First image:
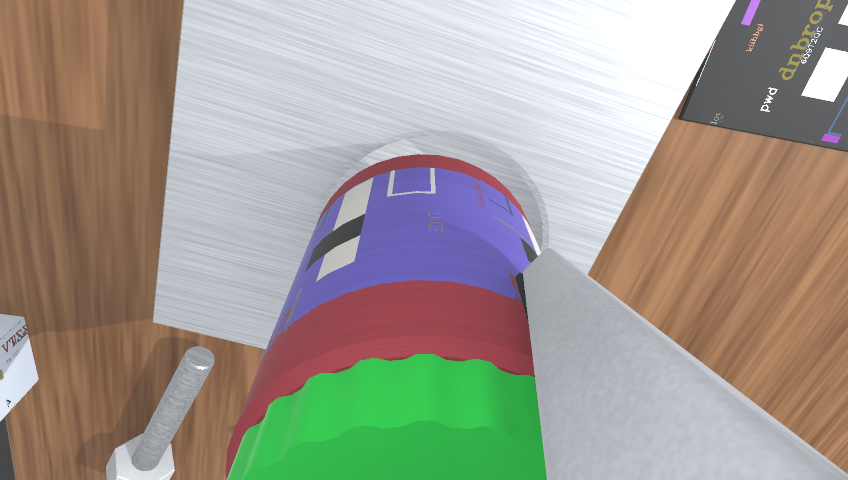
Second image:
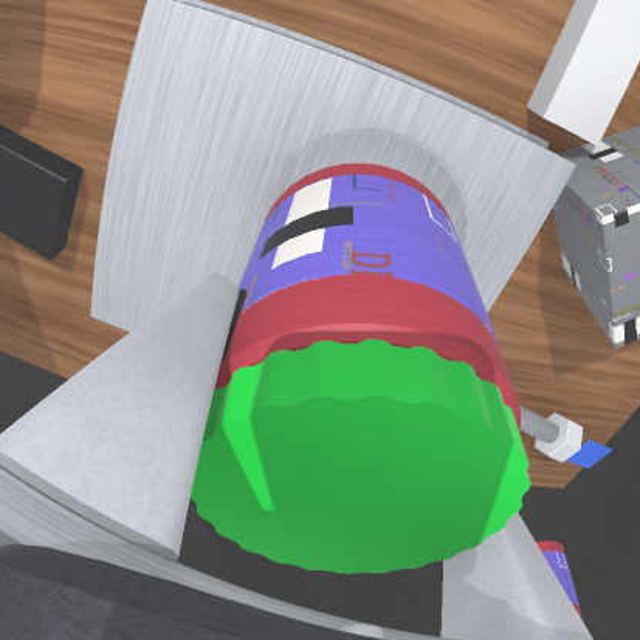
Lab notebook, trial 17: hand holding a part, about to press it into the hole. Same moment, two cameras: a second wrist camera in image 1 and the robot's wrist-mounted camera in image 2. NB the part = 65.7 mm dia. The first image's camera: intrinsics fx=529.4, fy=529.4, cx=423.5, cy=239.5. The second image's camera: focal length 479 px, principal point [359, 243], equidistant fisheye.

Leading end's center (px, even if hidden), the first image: [423, 256]
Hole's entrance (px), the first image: [431, 245]
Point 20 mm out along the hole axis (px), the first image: [432, 277]
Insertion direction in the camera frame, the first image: [0.00, -0.47, 0.88]
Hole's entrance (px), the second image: [365, 232]
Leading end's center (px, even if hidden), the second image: [357, 254]
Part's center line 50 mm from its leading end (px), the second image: [357, 354]
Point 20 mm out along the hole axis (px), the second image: [366, 261]
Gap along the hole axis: 11.3 mm
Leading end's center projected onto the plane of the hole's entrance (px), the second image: [357, 239]
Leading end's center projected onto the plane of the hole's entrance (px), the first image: [423, 238]
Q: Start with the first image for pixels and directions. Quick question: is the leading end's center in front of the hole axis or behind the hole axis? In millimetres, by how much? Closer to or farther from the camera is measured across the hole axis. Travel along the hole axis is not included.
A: In front, 2.4 mm
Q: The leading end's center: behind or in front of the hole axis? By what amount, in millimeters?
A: In front, 2.4 mm
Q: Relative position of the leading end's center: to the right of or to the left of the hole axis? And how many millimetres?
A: Left, 2.7 mm
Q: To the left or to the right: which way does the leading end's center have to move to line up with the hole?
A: Right
